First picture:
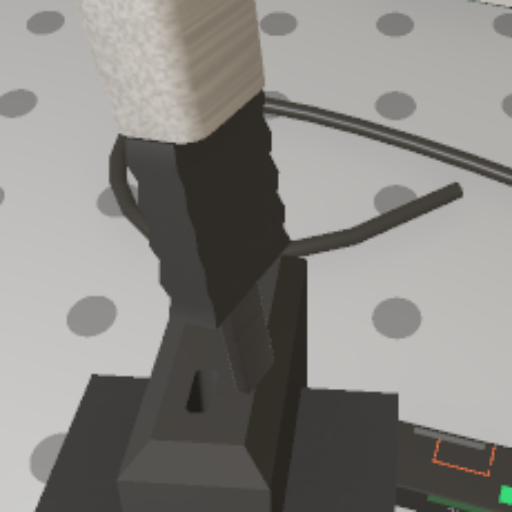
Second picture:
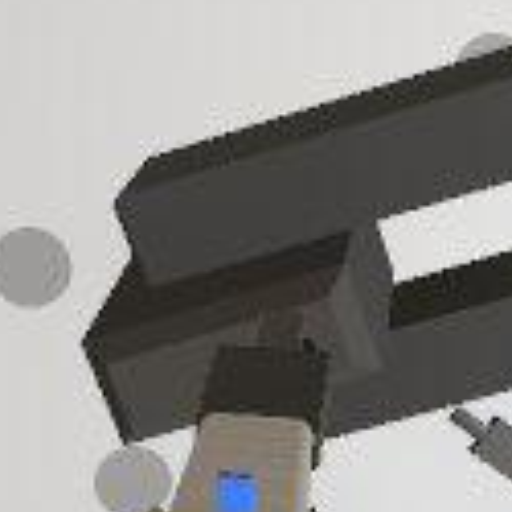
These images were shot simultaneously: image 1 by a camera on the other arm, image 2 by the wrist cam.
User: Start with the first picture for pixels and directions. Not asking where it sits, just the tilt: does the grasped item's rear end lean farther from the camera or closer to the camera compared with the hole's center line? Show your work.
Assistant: Leading end at (255, 375)
20 mm back along its center line: (203, 147)
If it were straight, that would be at (245, 155)
The difference has a component of 14.5 px farther from the camera
At about 8.37 px/mm, that's 14.5 / 8.37 = 1.7 mm
Its rear end leans asin(1.7 / 20) = 5° that way, so its leading end points closer to the camera
Answer: farther
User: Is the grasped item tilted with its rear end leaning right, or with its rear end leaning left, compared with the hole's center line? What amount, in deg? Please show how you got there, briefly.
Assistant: Leading end at (255, 375)
20 mm back along its center line: (203, 147)
If it were straight, that would be at (245, 155)
The difference has a component of 41.4 px left
At about 15.72 px/mm, that's 41.4 / 15.72 = 2.6 mm
Its rear end leans asin(2.6 / 20) = 7° that way, so its leading end points right
Answer: 7° left
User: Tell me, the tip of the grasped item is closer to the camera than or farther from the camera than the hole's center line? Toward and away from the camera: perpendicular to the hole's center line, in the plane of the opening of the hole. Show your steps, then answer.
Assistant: The first picture: leading end at (255, 375), hole at (202, 390)
The second picture: leading end at (283, 317), hole at (292, 352)
Let g be the gap along the axis, d the offset away from the first picture's camera, and s the offset to the right in the first picture
s ≈ 4.2 mm
In the first picture it looks 0.6 mm out along the axis: 0.69 g + 0.73 d - 0.03 s = 0.6
In the second picture it looks -1.6 mm across the axis (right is positive): -0.7 d - 0.72 s = -1.6
Solving: g = 3.2 mm, d = -2.0 mm
Answer: closer
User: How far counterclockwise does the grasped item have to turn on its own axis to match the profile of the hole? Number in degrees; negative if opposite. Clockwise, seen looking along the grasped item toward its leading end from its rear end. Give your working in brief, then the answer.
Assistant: Across its leading end, its midline runs from (248, 374) to (262, 377)
Matched to the hole, that would run from (247, 376) to (263, 375)
So it's rolled about 21° clockwise
Answer: 21
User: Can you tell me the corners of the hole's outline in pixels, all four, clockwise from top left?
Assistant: (196, 368), (218, 369), (208, 413), (184, 412)
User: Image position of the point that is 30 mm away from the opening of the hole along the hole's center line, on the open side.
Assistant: (169, 46)
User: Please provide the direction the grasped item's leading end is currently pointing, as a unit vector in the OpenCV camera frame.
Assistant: [0.10, 0.83, 0.55]
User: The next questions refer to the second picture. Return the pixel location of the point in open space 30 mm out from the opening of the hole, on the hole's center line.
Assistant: (258, 481)
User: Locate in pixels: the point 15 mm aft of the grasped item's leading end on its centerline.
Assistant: (266, 399)
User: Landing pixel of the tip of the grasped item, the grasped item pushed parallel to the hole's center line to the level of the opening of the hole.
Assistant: (286, 306)
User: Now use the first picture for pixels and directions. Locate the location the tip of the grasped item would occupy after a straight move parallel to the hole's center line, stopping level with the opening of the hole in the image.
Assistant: (256, 404)
